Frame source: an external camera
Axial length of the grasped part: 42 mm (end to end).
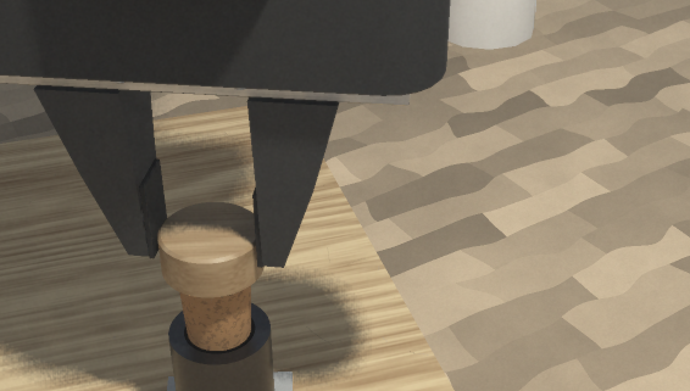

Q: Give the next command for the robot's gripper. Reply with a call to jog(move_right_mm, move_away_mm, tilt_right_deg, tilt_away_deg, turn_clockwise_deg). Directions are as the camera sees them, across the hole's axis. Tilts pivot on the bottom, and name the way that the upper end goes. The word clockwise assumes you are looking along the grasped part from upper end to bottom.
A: jog(0.1, 0.1, 0, 0, 0)
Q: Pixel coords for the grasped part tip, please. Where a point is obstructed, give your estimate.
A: [219, 329]
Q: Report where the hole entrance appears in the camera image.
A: [219, 329]
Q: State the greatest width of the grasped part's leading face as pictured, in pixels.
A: 64
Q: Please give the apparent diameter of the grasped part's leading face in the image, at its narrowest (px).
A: 41
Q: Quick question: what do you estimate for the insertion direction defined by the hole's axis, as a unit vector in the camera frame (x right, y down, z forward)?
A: [0.03, 0.83, 0.56]
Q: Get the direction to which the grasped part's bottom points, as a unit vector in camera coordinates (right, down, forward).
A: [0.02, 0.83, 0.56]
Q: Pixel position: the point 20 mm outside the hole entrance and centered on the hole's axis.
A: [215, 284]
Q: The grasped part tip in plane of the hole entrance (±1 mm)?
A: yes
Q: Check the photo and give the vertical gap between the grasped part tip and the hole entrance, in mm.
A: 0.2
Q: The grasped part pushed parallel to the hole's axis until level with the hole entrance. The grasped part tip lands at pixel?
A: [219, 329]
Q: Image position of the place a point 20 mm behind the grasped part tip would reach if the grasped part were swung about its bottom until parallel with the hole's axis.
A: [214, 283]
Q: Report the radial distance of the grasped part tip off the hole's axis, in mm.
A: 0.2
